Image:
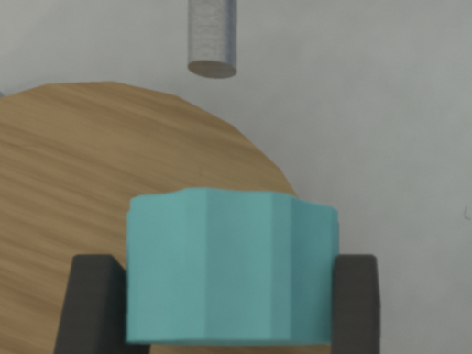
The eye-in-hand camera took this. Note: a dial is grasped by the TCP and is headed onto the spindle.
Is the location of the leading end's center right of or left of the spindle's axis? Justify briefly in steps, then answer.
Leading end at x=237, y=214, spindle at x=212, y=69
Gap along the axis ≈ 26.0 mm
Pushed straight on, it lands at x=238, y=44
Its miss has a component of 25.9 px right
Scale that way ≈ 6.5 px/mm
Offset = 25.9 / 6.5 = 4.0 mm
So: Right
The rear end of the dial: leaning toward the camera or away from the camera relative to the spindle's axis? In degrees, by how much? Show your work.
Leading end at x=237, y=214
10 mm back along its center line: x=236, y=279
If it were straight, that would be at x=237, y=279
The difference has a component of 0.2 px toward the camera
At about 0.58 px/mm, that's 0.2 / 0.58 = 0.3 mm
Its rear end leans asin(0.3 / 10) = 2° that way, so its leading end points away from the camera
So: Toward, 2°
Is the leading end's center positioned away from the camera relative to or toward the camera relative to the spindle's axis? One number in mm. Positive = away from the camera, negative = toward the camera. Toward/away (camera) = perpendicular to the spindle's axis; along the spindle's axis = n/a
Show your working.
Leading end at x=237, y=214, spindle at x=212, y=69
Gap along the axis ≈ 26.0 mm
Pushed straight on, it lands at x=238, y=44
Its miss has a component of 27.9 px toward the camera
Scale that way ≈ 2.51 px/mm
Offset = 27.9 / 2.51 = 11.1 mm
So: -11.1
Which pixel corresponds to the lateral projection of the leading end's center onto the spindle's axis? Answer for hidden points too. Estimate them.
x=211, y=224
